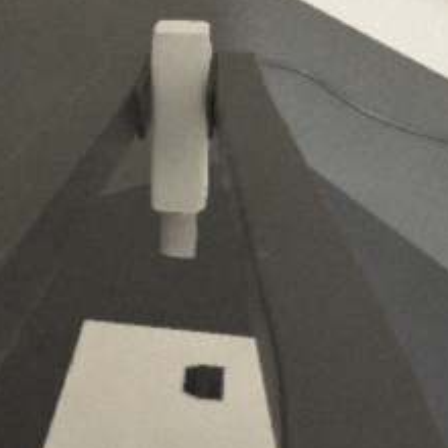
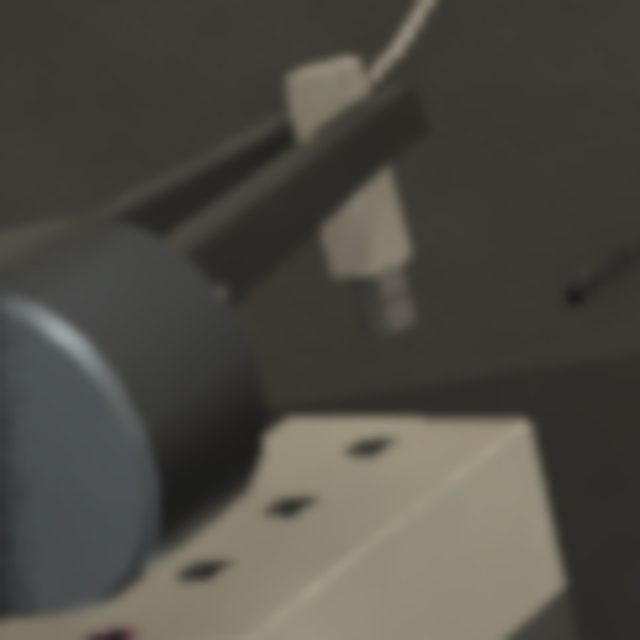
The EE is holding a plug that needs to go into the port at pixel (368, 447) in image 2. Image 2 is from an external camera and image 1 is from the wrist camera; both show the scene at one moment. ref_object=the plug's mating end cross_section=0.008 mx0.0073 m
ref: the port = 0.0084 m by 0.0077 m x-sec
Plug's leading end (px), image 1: [179, 248]
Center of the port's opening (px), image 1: [204, 381]
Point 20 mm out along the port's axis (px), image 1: [216, 299]
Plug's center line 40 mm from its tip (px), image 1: [181, 73]
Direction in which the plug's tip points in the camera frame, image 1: [-0.04, 0.95, 0.29]
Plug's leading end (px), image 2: [387, 331]
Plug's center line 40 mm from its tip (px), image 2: [334, 119]
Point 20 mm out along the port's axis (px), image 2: [344, 340]
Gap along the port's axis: 12.2 mm
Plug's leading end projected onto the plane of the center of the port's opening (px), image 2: [401, 393]
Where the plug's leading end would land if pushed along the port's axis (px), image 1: [174, 292]
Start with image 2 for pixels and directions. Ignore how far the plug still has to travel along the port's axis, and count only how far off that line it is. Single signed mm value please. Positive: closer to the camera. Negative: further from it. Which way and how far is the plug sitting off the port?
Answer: -24.7
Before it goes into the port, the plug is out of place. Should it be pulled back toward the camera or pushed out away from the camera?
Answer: Pulled back
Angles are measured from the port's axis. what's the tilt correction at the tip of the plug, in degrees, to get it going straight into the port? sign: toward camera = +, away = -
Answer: -7°
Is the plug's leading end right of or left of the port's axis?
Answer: Right
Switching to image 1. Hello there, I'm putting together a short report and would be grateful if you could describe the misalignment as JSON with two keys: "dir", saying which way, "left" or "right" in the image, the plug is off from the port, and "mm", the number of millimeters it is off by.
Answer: {"dir": "left", "mm": 8.6}
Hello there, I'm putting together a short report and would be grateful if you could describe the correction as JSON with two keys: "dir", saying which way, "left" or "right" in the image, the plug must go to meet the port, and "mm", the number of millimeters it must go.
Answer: {"dir": "right", "mm": 8.6}
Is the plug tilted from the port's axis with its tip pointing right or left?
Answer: Right
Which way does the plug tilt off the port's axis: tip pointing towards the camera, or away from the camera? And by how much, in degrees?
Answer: Towards, 5°
